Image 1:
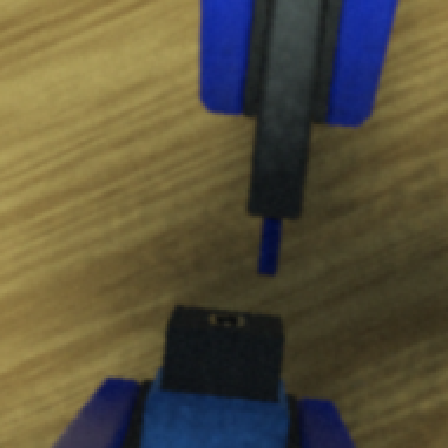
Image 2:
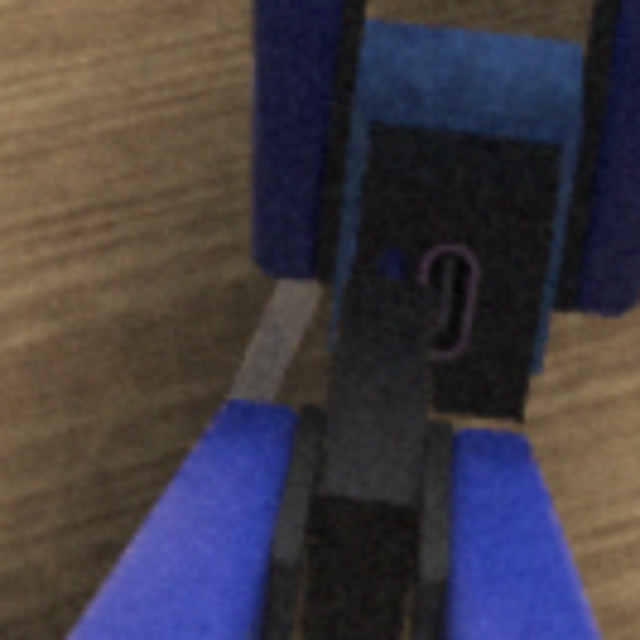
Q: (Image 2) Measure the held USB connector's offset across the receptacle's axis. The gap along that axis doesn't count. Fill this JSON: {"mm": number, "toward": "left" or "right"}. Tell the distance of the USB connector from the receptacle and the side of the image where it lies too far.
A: {"mm": 4.1, "toward": "left"}
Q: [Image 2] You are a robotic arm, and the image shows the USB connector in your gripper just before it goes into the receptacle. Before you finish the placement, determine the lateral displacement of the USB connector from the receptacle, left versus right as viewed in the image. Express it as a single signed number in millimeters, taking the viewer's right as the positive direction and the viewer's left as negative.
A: -4.1 mm
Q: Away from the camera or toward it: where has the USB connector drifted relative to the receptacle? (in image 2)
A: Toward it
